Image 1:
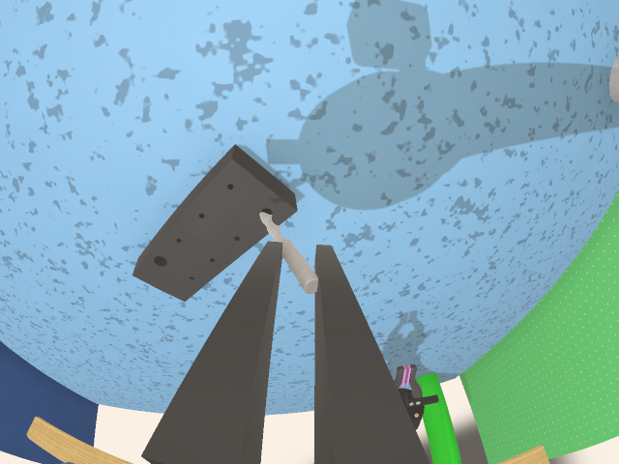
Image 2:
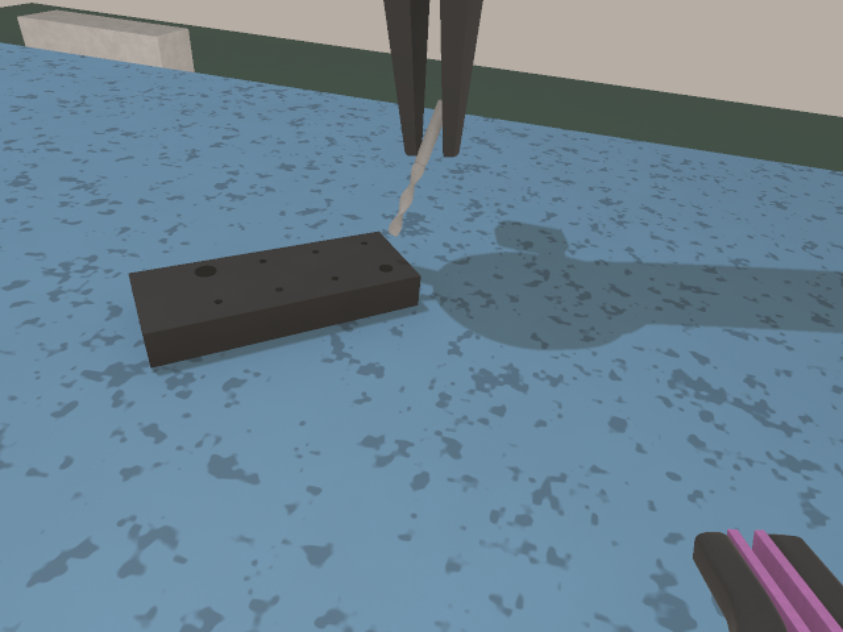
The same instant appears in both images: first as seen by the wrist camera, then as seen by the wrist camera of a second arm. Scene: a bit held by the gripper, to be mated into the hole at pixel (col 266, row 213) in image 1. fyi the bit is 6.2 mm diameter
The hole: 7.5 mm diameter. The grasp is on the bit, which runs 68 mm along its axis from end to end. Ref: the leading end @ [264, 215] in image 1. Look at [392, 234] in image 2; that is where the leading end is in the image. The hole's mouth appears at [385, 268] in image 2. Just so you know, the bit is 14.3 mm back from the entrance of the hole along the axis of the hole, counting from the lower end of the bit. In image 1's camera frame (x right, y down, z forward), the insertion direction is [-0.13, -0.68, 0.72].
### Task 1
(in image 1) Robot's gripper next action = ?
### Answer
Tilt the bit's rear end 12° left and 19° away from the camera, pivoting on its leading end. Shift the bit 0.1 cm right and 1.0 cm away from the camera. Then push it straight in.

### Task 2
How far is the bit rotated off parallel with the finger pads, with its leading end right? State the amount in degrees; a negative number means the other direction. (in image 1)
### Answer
-21
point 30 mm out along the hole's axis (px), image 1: [267, 250]
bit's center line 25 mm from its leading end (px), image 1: [277, 233]
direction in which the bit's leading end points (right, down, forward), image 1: [-0.36, -0.39, 0.85]
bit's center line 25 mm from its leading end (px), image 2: [410, 187]
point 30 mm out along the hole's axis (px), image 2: [388, 214]
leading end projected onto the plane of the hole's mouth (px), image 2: [391, 258]
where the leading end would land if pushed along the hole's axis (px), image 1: [264, 199]

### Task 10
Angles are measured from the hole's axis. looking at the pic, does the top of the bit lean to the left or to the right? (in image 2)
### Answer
right
